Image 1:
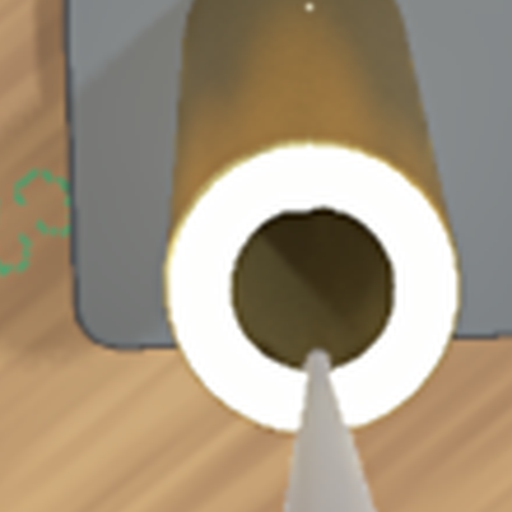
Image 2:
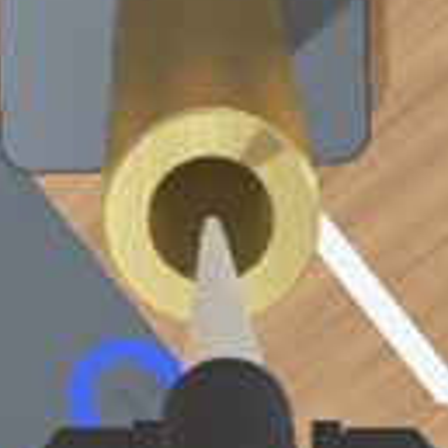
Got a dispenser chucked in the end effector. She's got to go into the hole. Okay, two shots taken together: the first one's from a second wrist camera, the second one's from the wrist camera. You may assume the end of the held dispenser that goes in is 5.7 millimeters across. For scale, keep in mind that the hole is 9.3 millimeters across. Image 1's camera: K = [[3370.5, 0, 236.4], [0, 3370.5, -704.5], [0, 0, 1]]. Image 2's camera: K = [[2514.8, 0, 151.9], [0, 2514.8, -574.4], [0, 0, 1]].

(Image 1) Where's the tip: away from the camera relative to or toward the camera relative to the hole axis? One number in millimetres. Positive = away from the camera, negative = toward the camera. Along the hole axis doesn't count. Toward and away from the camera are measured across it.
2
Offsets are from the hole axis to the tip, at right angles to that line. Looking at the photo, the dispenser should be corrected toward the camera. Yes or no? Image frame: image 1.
Yes
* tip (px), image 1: (317, 362)
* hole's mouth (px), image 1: (313, 288)
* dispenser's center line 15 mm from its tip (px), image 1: (324, 462)
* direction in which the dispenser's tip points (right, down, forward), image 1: [0.00, 0.00, 1.00]
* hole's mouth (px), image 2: (211, 219)
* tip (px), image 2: (212, 225)
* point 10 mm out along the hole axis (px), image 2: (214, 265)
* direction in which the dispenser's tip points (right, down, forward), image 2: [0.00, 0.00, 1.00]
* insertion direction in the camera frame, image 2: [0.00, 0.00, 1.00]
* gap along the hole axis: 7 mm
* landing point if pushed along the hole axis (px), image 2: (210, 194)
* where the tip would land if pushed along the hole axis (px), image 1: (314, 321)
